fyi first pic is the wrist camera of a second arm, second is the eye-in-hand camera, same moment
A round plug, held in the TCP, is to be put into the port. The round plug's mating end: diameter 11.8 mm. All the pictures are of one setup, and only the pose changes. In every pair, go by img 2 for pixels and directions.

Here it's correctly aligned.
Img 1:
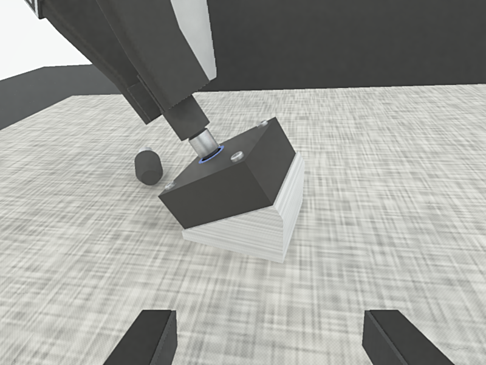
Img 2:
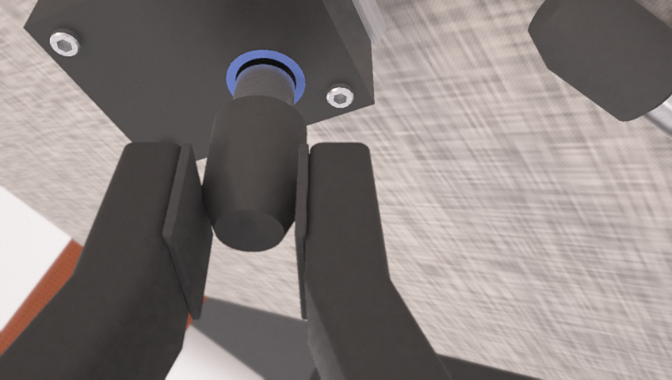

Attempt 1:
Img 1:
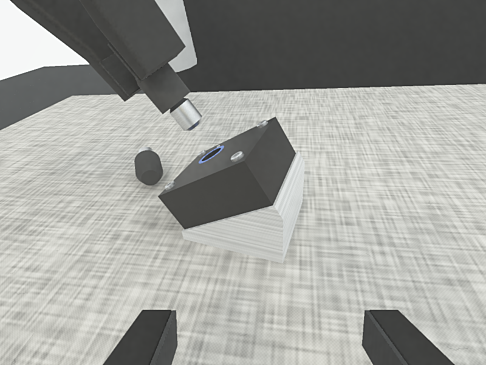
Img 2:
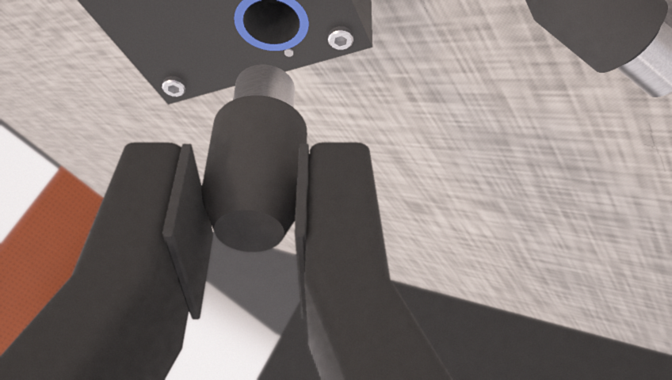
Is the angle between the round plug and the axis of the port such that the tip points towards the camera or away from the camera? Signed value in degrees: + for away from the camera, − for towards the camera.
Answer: +5

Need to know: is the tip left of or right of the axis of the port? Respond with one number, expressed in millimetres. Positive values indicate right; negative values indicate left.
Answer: +0.2
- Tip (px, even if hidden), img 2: (265, 82)
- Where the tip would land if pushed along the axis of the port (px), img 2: (271, 28)
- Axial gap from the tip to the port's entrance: 16.4 mm

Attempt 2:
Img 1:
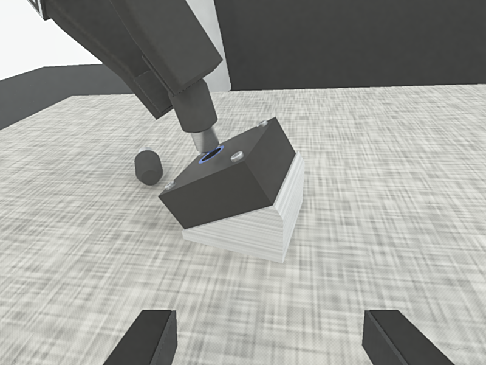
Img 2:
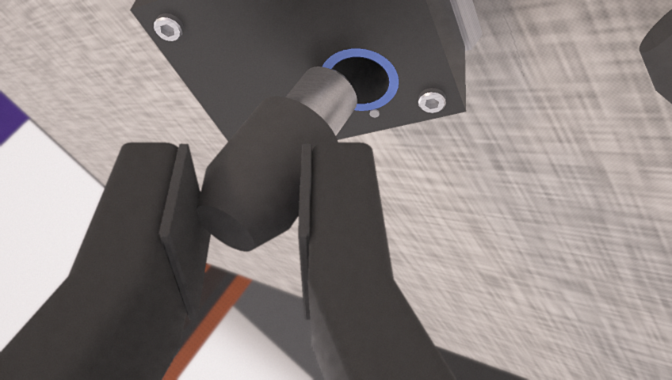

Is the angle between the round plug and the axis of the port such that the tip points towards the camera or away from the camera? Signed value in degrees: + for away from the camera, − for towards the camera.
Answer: -7

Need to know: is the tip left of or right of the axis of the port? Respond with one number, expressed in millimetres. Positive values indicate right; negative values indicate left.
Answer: -4.6
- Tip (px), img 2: (334, 85)
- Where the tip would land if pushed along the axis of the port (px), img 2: (336, 72)
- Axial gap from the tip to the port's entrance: 3.9 mm
